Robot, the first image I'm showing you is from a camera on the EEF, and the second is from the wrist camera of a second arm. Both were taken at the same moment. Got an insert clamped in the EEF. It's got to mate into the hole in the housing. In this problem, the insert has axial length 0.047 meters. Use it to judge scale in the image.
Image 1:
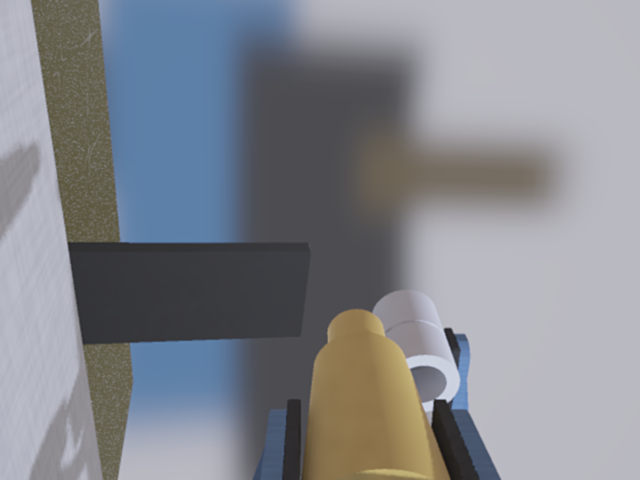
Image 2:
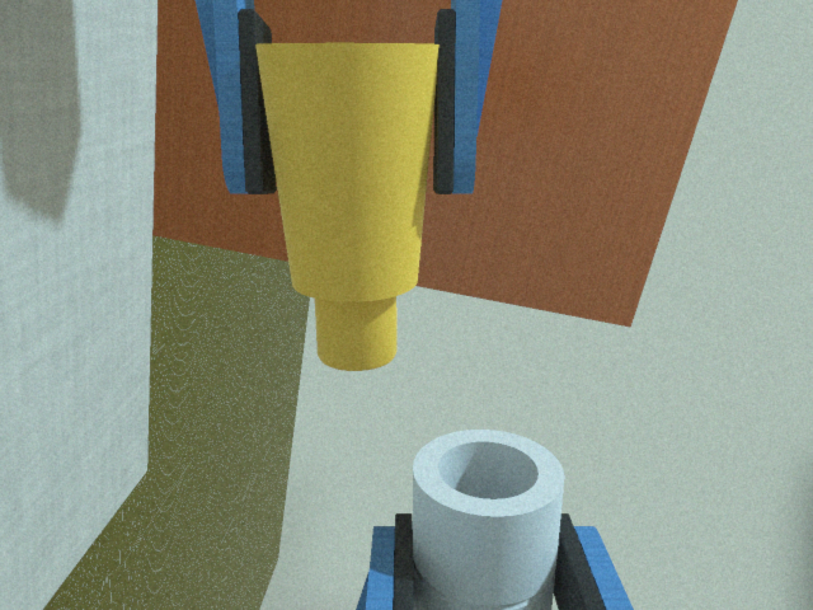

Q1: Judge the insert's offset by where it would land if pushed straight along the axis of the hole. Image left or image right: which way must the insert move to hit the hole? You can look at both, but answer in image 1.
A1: Image right
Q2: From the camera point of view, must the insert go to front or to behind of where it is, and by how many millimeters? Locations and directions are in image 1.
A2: To behind, 26.2 mm
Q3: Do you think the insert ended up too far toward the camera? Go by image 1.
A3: Yes
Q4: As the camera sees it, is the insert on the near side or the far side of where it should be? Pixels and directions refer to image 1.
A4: the near side
